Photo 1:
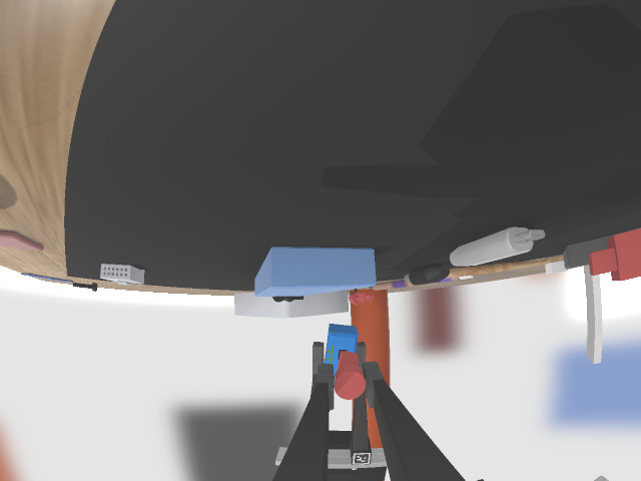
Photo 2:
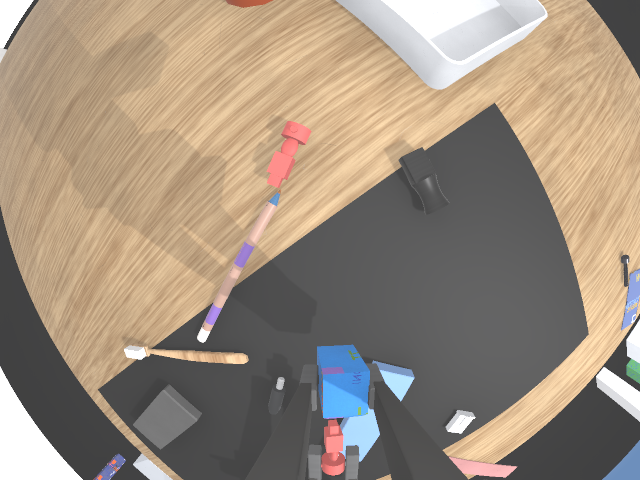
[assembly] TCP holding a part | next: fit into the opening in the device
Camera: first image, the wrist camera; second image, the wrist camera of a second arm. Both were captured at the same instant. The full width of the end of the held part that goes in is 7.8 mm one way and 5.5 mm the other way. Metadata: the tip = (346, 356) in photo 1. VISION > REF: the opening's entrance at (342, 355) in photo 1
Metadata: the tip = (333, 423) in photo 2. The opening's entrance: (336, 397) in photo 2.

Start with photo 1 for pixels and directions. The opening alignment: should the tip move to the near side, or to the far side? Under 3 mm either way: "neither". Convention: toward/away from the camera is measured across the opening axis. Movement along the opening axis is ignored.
far side
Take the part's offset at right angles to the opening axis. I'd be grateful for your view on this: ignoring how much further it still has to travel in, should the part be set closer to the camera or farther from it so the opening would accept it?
farther
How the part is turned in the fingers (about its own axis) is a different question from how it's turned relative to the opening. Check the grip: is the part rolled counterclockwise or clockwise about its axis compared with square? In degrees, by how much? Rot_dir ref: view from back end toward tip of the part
clockwise, 12°
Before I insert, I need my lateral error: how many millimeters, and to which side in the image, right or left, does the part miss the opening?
2.6 mm, right
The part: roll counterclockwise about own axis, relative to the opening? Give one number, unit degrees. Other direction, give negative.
-3
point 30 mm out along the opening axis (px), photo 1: (344, 371)
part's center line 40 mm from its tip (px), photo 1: (349, 384)
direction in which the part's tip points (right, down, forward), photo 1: [0.05, 0.05, 1.00]
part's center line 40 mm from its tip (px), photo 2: (333, 465)
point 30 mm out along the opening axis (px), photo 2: (335, 437)
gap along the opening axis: 24.7 mm
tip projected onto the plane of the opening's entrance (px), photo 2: (333, 390)
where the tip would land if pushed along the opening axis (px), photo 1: (344, 344)
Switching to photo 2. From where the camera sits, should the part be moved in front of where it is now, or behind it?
in front
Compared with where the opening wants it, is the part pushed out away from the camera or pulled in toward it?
Pushed out
